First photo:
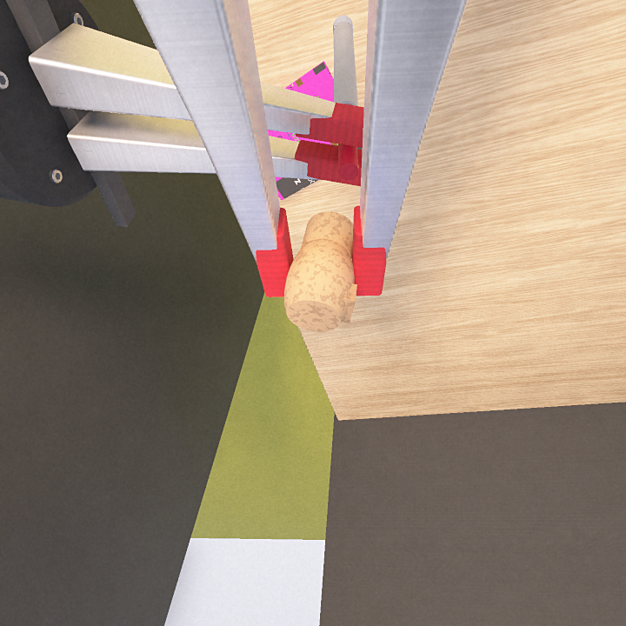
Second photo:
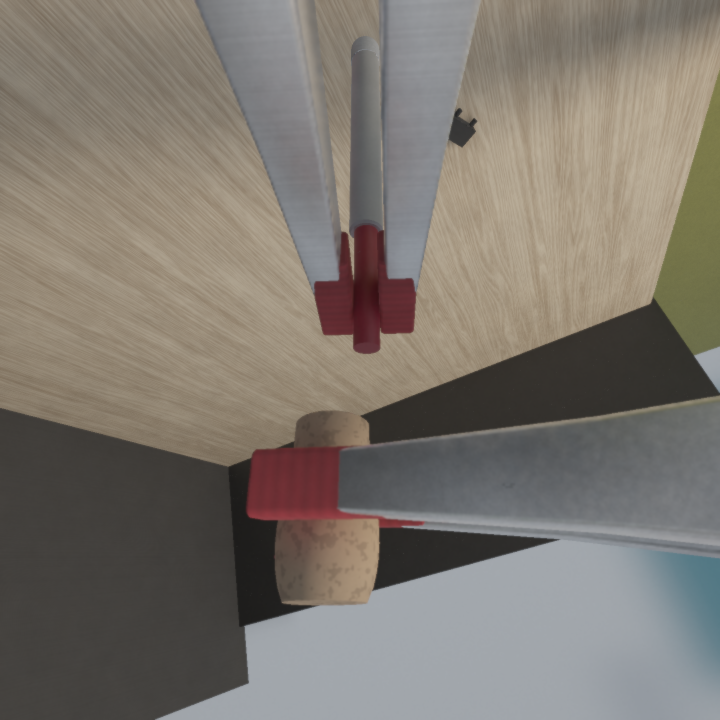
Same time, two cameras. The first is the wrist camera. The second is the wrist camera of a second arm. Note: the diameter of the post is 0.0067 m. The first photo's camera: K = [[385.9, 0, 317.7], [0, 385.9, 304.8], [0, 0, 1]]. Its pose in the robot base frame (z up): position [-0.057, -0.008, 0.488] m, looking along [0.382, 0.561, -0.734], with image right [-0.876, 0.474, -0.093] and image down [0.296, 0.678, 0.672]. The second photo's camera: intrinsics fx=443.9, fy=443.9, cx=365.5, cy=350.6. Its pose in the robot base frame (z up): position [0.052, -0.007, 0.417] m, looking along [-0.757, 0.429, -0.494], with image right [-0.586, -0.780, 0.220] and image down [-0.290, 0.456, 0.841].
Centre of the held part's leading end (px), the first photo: (331, 230)
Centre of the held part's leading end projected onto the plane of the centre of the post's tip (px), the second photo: (335, 340)
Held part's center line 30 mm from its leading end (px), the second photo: (325, 580)
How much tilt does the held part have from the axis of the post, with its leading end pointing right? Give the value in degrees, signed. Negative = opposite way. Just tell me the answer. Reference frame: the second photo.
1
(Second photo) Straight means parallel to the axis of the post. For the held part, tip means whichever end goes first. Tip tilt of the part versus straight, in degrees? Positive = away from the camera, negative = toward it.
+8°
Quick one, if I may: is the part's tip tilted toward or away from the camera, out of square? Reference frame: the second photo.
Away
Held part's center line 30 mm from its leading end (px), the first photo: (315, 306)
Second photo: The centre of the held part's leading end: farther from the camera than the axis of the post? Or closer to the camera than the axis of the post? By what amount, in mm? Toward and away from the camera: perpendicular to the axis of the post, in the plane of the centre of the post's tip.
Closer, 4.5 mm
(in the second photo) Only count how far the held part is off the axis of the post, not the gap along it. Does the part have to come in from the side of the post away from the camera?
No
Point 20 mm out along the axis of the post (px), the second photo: (367, 428)
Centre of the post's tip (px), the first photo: (348, 171)
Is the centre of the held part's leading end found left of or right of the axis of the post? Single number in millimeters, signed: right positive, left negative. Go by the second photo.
-7.6
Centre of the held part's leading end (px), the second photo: (332, 425)
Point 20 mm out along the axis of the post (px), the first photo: (350, 213)
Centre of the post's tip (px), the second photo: (366, 348)
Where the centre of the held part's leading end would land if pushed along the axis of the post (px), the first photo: (331, 188)
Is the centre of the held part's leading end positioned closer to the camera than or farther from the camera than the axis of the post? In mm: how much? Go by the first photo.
Farther, 6.4 mm
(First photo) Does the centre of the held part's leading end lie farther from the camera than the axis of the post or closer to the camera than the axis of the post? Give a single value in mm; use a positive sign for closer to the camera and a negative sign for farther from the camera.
-6.4
